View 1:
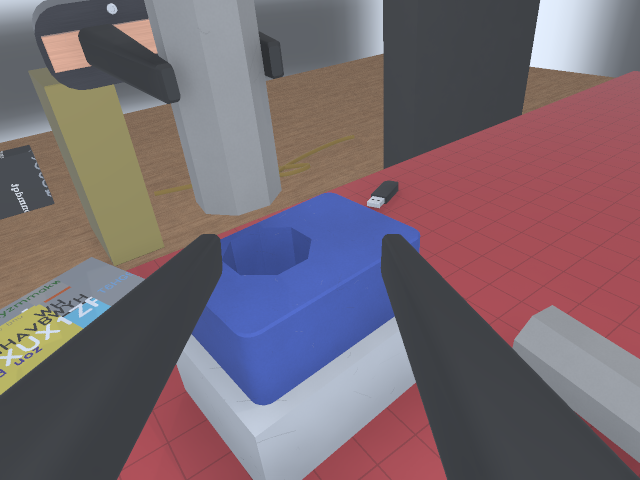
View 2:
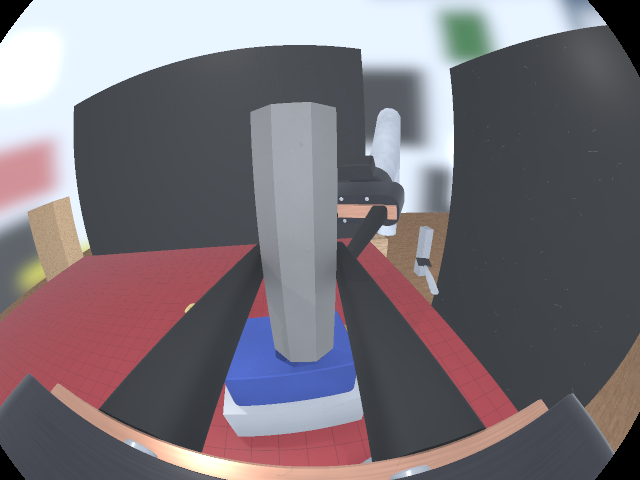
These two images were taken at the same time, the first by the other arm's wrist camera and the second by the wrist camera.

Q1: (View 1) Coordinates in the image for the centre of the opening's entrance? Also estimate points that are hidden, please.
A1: (267, 249)

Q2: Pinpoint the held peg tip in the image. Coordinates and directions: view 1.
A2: (239, 195)

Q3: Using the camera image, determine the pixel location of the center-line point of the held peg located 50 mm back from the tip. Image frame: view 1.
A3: (215, 79)

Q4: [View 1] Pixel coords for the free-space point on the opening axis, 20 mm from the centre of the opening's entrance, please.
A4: (260, 210)

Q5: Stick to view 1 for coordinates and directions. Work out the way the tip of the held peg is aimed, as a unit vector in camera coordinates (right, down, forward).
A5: [0.09, 0.85, 0.52]

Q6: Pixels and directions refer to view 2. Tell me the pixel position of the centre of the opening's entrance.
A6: (301, 346)

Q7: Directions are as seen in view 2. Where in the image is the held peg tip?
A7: (304, 340)

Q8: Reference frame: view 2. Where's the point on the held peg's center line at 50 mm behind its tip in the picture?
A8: (300, 271)

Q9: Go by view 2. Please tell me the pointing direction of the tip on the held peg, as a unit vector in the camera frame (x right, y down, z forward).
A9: [0.03, 0.93, 0.37]

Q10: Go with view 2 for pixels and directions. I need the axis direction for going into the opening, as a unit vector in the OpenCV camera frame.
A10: [0.03, 0.93, 0.35]

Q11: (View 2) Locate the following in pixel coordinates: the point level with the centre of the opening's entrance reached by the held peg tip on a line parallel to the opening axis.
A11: (305, 362)

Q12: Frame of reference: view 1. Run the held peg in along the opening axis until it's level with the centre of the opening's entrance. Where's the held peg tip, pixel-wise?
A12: (247, 237)

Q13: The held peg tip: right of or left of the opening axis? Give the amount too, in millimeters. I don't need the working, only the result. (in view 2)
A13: Right, 2.4 mm

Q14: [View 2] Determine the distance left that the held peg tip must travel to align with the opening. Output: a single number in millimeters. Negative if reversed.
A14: +2.4

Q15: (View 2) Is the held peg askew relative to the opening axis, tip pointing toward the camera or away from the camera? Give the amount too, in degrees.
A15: Away, 1 degree

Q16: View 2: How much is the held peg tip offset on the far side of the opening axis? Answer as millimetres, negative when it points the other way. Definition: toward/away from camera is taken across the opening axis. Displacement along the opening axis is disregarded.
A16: -15.8

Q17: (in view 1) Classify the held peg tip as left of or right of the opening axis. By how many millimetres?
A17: Left, 8.1 mm

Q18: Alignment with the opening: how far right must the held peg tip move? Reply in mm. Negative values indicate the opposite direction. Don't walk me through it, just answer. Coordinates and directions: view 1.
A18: +8.1
